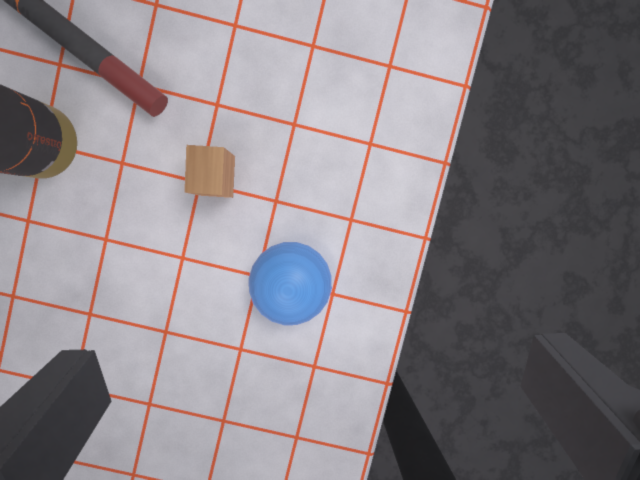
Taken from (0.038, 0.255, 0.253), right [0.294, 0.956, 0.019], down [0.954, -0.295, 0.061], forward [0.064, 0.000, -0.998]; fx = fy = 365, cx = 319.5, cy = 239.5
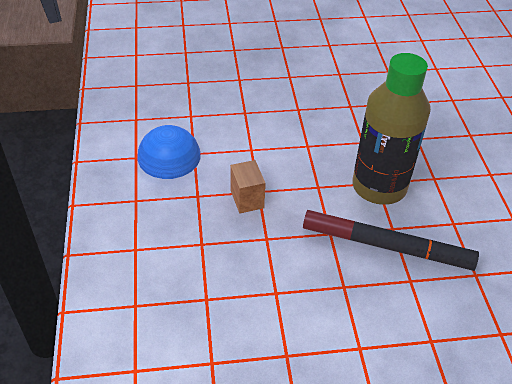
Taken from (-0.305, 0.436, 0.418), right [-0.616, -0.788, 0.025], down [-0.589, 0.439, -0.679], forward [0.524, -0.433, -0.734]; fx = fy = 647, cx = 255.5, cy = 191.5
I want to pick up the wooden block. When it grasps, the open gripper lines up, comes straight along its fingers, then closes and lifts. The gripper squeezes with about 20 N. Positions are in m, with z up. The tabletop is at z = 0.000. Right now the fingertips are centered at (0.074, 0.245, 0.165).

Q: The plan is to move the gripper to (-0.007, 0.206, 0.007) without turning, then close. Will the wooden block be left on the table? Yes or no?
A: No

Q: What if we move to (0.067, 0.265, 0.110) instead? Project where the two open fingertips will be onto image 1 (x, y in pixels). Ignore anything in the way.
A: (228, 284) and (489, 276)

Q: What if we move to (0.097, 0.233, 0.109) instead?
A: (175, 379) and (433, 370)
